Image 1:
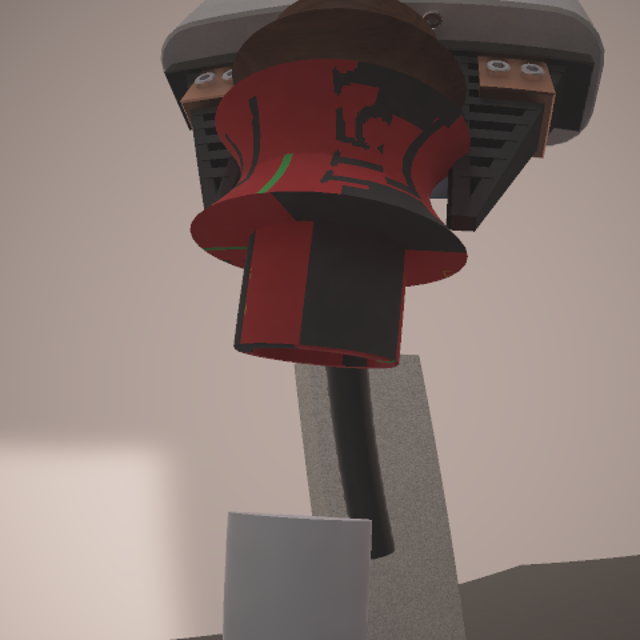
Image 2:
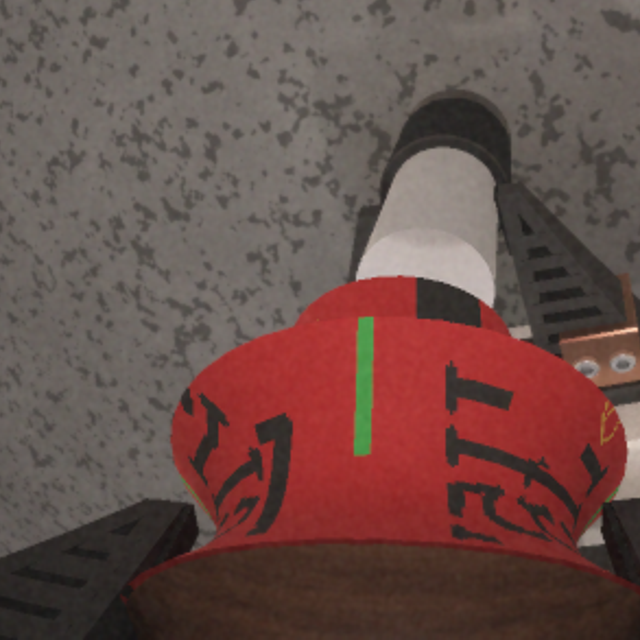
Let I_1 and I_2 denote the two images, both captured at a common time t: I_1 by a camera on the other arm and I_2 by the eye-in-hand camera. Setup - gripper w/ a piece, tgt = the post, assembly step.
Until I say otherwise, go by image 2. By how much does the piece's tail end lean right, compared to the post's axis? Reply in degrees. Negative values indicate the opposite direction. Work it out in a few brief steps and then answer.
Leading end at [401, 360]
30 mm back along its center line: [396, 553]
If it were straight, that would be at [365, 519]
The difference has a component of 38.6 px right
At about 10.0 px/mm, that's 38.6 / 10.0 = 3.9 mm
Its tail end leans asin(3.9 / 30) = 7° that way, so its leading end points left
Final answer: 7
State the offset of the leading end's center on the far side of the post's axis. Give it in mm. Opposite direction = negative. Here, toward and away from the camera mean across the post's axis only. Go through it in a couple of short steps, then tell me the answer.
Image 2: leading end at [401, 360], post at [424, 290]
Image 1: leading end at [315, 358], post at [300, 516]
Let g be the gap along the axis, d the offset away from image 2's camera, and s the offset to the right in image 2
s ≈ -1.0 mm
In image 2 it looks 9.8 mm out along the axis: 0.49 g + 0.87 d + 0.01 s = 9.8
In image 1 it looks 27.9 mm out along the axis: 1.0 g - 0.02 d - 0.01 s = 27.9
Solving: g = 27.8 mm, d = -4.4 mm
Final answer: -4.4
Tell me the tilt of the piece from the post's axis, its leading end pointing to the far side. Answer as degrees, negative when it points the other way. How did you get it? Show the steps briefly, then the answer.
Leading end at [401, 360]
30 mm back along its center line: [396, 553]
If it were straight, that would be at [365, 519]
The difference has a component of 31.5 px to the far side
At about 6.27 px/mm, that's 31.5 / 6.27 = 5.0 mm
Its tail end leans asin(5.0 / 30) = 10° that way, so its leading end points to the near side
Final answer: -10
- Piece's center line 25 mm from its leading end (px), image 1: [330, 227]
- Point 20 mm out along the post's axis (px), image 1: [307, 395]
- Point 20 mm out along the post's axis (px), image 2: [410, 356]
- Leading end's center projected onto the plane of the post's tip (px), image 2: [423, 267]
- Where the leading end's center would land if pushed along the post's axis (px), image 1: [306, 516]
